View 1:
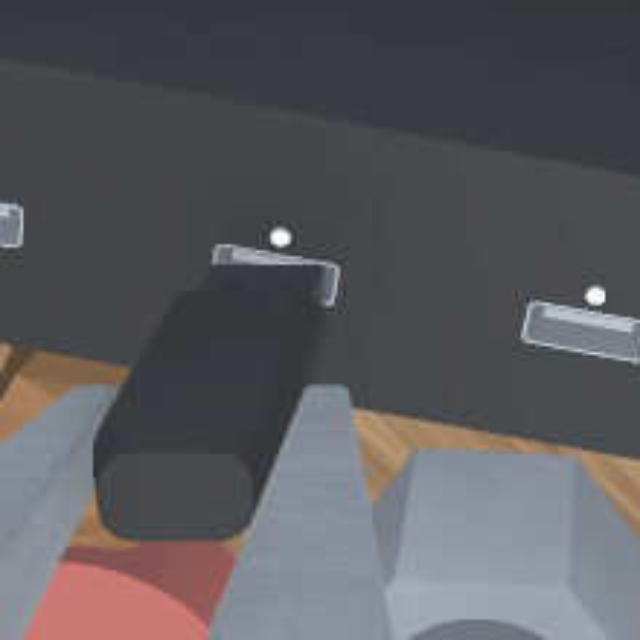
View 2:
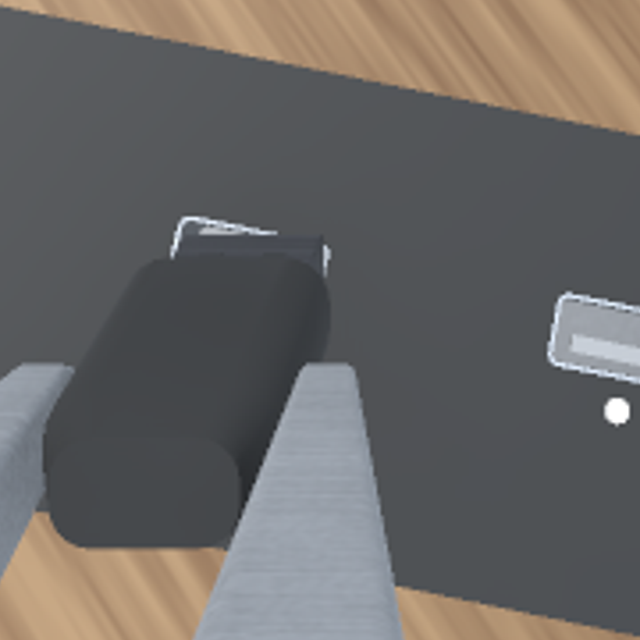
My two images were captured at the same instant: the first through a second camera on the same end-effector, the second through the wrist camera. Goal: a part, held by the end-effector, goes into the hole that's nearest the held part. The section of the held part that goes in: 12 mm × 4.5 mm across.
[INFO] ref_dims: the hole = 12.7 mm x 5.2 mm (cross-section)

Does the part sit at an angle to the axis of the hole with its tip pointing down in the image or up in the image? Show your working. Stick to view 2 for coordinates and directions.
Tip at (253, 259)
30 mm back along its center line: (182, 412)
If it were straight, that would be at (209, 246)
The difference has a component of 166.2 px down in the image
At about 14.93 px/mm, that's 166.2 / 14.93 = 11.1 mm
Its tail end leans asin(11.1 / 30) = 22° that way, so its tip points up in the image
Answer: Up
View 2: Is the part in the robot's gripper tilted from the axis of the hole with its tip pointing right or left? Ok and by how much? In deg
Right, 3 degrees
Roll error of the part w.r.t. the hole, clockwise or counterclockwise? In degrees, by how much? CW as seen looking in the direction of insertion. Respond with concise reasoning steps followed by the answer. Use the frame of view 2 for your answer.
Across its tip, its midline runs from (183, 259) to (323, 259)
Matched to the hole, that would run from (184, 245) to (321, 273)
So it's rolled about 11° counterclockwise
Answer: Counterclockwise, 11 degrees
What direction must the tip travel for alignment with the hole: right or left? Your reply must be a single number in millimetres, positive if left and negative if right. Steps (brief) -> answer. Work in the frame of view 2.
Tip at (253, 259), hole at (247, 264)
Gap along the axis ≈ 1.2 mm
Pushed straight in, it lands at (254, 260)
Its miss has a component of 6.7 px right
Scale that way ≈ 11.66 px/mm
Offset = 6.7 / 11.66 = 0.6 mm
Answer: 0.6
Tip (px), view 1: (267, 285)
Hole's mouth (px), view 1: (274, 274)
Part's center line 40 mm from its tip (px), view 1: (181, 481)
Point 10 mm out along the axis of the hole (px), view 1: (254, 348)
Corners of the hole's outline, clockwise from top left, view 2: (184, 218), (326, 247), (312, 311), (167, 281)
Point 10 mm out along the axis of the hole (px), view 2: (234, 261)
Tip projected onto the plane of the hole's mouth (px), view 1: (269, 277)
